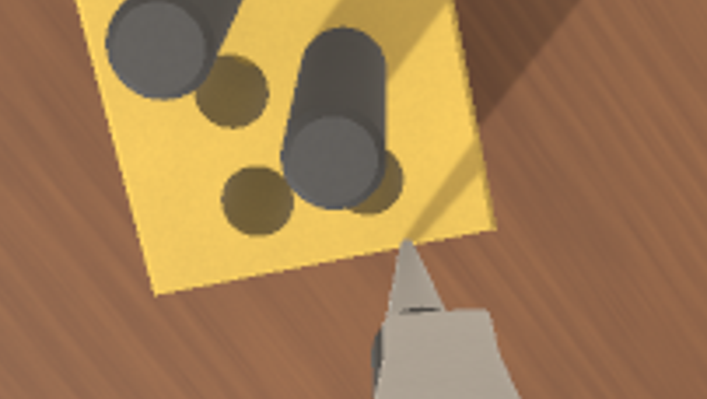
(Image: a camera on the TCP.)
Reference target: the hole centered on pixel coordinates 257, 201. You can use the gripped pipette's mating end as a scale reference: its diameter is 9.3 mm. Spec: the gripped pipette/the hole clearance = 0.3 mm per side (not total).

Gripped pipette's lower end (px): (406, 245)
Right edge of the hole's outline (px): (294, 205)
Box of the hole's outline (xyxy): [221, 165, 294, 236]
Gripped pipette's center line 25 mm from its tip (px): (414, 301)
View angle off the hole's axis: 15°
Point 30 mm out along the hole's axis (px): (241, 266)
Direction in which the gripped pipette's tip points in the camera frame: [-0.05, -0.38, 0.93]
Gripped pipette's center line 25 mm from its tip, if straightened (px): (409, 302)
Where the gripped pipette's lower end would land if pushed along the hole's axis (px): (406, 244)
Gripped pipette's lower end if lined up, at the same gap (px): (257, 202)
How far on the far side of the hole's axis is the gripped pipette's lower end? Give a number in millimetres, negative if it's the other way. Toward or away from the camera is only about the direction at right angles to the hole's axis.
4
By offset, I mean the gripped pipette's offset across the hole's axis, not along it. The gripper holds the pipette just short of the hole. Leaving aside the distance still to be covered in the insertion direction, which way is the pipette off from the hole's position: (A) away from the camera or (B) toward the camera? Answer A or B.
A
